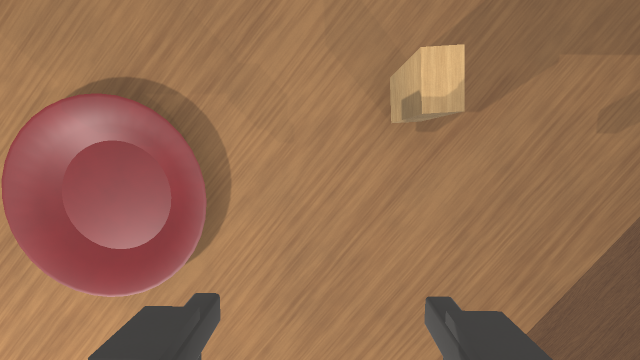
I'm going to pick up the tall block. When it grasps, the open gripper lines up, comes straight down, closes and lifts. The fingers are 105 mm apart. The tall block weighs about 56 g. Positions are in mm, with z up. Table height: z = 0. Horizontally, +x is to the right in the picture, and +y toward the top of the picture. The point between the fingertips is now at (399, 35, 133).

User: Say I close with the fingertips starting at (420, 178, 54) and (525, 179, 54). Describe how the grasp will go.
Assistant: It's held firmly, and lifts cleanly.
